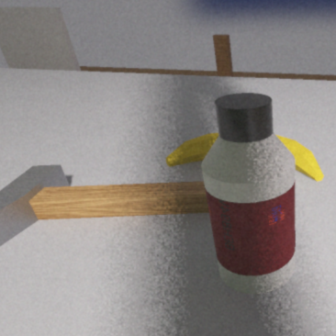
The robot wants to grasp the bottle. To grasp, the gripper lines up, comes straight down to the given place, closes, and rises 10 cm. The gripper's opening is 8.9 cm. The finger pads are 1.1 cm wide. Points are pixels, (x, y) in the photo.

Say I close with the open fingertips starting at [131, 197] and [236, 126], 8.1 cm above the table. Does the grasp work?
No.
